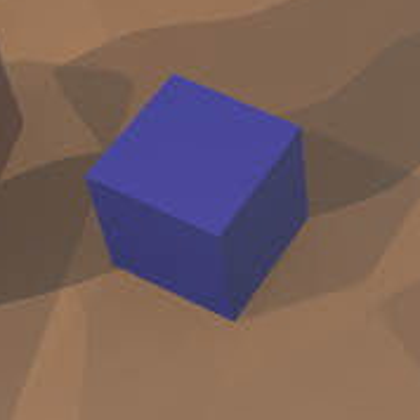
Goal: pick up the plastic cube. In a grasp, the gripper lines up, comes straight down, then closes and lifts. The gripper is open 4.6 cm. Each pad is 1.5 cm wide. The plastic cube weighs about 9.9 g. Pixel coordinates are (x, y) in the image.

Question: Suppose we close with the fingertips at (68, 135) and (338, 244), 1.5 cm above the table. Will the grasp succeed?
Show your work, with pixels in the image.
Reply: Way in: clear.
The fingers overlap it by 0.8 cm from their tips.
Width at the pads: 2.2 cm
Once gripped, the pads press on it head-on.
Weight: about 9.9 g
Center of mass: (203, 197), 0.1 cm horizontally from the middle of where it's gripped
The pads can hold that.
Answer: Yes.
